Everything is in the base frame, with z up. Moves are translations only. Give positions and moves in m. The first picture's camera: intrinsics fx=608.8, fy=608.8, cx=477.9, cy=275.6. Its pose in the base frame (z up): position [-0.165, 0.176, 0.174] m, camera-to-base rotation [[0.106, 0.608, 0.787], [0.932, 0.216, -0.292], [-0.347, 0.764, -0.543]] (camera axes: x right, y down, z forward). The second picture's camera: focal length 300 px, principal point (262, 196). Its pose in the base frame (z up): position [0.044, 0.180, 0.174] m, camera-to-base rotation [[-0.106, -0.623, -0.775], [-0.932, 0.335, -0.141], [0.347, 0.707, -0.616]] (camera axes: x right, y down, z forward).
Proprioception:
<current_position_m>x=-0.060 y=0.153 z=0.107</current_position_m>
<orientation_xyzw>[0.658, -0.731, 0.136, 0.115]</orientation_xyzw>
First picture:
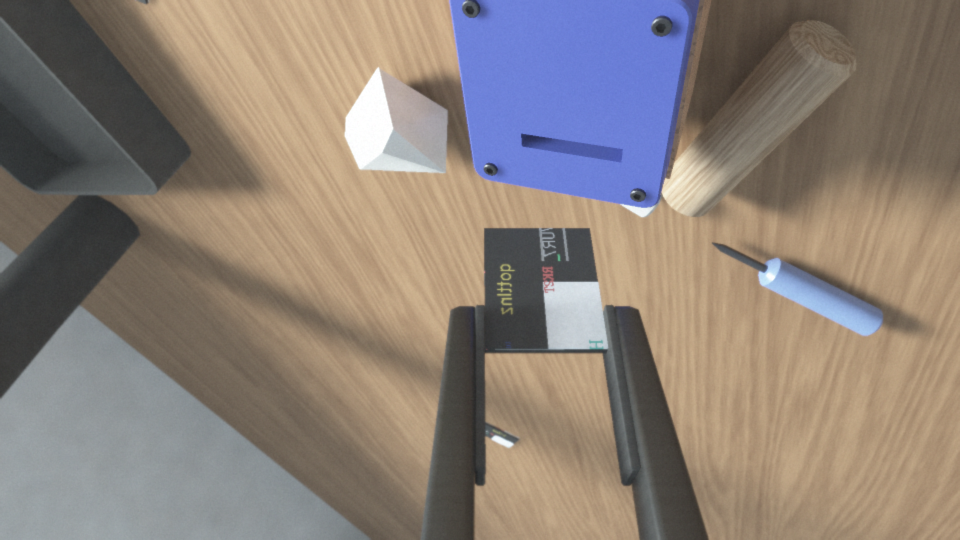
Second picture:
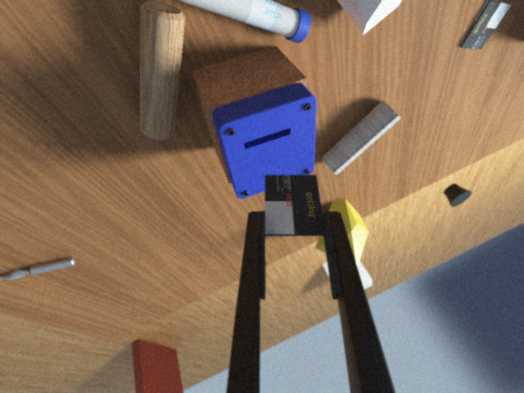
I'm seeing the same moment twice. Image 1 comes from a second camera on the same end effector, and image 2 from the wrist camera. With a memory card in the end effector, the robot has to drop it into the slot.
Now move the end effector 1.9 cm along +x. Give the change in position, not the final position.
x=0.019 y=0.000 z=0.000

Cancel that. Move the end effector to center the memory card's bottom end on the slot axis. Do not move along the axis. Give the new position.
x=-0.060 y=0.153 z=0.107
